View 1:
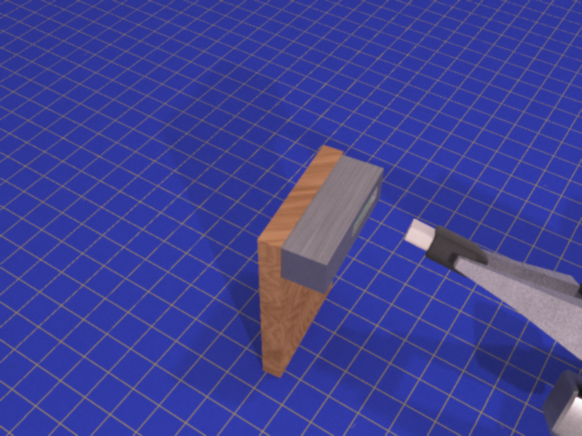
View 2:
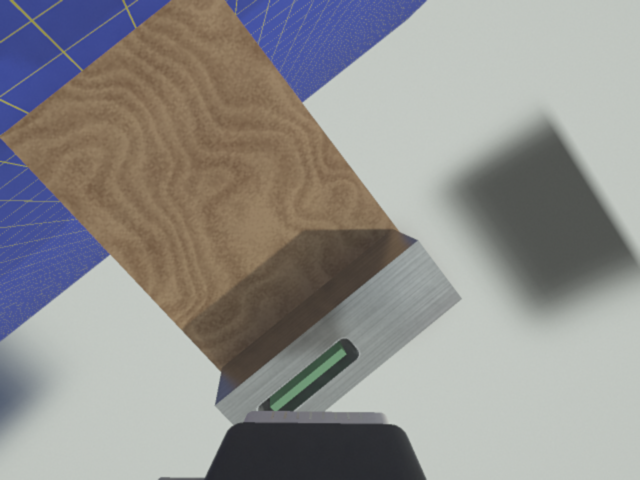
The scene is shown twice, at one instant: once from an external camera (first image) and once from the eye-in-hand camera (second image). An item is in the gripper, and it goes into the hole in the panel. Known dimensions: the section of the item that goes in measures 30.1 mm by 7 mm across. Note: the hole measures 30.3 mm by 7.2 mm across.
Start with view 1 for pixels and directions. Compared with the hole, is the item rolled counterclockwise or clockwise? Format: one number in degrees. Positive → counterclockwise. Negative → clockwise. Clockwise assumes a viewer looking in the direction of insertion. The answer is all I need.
-40
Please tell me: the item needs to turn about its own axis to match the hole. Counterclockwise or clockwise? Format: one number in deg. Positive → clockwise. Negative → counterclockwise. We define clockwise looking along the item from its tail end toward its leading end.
-40
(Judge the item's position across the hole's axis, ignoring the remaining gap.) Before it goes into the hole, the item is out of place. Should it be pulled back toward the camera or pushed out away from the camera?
Pulled back
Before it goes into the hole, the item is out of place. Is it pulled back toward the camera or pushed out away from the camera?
Pushed out
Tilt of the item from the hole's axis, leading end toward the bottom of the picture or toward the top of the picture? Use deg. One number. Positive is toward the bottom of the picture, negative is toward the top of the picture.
-7
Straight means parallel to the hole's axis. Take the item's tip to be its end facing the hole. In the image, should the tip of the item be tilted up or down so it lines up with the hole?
down
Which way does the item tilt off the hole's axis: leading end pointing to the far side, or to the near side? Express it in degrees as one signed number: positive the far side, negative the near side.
-9
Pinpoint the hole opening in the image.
[365, 211]
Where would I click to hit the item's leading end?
[409, 228]
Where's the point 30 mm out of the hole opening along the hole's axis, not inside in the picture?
[425, 232]
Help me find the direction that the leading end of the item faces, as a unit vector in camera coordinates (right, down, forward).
[-0.88, -0.45, 0.14]
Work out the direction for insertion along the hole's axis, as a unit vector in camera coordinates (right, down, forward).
[-0.90, -0.33, 0.30]
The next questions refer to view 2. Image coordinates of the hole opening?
[308, 381]
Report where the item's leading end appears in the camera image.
[316, 427]
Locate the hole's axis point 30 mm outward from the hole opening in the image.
[325, 455]
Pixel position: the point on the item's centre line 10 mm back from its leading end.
[316, 451]
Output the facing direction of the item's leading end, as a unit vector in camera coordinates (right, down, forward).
[0.00, 0.00, 1.00]
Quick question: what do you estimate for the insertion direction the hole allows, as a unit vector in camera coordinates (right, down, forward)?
[-0.14, -0.15, 0.98]
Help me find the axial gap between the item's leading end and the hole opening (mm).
22.2 mm
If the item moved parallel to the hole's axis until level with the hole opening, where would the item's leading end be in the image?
[305, 378]
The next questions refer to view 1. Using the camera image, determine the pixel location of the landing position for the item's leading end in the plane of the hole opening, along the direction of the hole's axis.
[364, 213]
